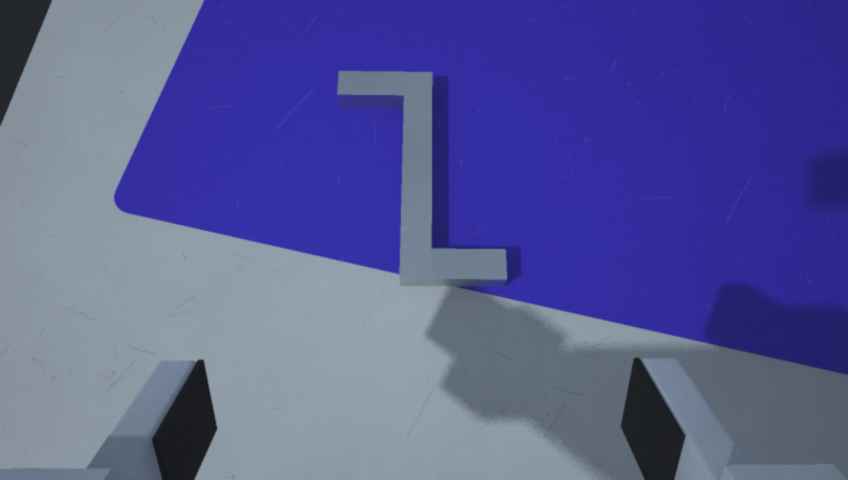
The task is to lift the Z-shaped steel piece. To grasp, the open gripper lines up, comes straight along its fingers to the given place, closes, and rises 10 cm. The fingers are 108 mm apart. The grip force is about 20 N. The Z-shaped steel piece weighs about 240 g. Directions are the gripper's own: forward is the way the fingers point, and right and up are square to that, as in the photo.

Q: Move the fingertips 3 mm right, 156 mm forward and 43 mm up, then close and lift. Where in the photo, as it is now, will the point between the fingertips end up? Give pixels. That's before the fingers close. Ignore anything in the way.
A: (425, 105)

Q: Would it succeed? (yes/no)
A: no

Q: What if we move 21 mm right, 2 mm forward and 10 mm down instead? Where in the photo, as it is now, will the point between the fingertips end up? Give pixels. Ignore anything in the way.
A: (497, 416)

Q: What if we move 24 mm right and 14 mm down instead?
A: (509, 434)
